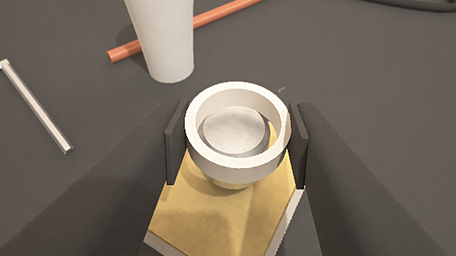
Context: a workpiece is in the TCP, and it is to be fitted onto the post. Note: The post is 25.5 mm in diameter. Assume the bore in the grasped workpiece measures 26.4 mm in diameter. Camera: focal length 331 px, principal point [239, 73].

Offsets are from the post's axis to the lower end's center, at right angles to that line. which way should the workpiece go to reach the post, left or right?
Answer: left
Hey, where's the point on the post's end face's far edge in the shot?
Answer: [234, 103]
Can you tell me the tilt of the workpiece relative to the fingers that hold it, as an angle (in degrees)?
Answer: 62
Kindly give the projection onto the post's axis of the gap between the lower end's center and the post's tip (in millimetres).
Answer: 3.4
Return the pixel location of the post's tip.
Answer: [234, 126]
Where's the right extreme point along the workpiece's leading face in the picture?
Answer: [286, 139]
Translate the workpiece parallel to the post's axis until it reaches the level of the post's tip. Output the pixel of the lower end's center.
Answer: [236, 143]
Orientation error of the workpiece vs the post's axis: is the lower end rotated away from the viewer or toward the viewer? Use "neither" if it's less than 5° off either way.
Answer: neither
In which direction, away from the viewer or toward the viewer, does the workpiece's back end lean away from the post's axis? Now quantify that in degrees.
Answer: 1° toward
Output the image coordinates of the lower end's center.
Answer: [236, 137]
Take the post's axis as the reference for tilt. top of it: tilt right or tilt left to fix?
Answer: left
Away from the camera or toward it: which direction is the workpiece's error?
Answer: Toward the camera.
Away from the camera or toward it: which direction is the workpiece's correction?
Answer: Away from the camera.
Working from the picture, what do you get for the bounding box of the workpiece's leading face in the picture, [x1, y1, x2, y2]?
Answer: [186, 99, 286, 183]
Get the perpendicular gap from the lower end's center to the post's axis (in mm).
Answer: 6.8
